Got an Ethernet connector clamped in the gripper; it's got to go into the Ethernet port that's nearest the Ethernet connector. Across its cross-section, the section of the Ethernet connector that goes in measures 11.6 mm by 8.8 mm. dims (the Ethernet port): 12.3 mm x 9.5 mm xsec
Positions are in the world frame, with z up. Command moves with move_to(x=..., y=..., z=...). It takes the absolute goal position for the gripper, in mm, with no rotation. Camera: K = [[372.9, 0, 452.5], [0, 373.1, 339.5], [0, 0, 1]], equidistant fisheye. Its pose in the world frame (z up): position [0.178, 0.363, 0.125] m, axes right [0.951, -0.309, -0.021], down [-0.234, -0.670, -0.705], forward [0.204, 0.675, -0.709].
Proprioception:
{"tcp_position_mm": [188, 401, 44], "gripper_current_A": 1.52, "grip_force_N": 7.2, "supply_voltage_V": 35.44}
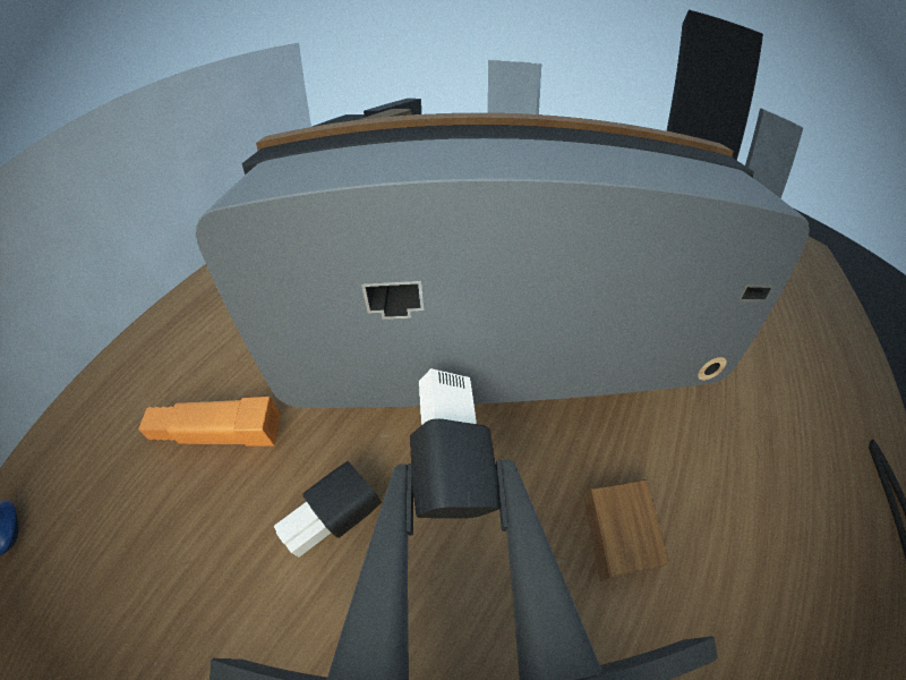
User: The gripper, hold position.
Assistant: move_to(x=188, y=401, z=44)

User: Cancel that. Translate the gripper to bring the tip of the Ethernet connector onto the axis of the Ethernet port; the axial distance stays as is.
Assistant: move_to(x=177, y=404, z=66)

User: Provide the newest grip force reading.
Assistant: 7.2 N
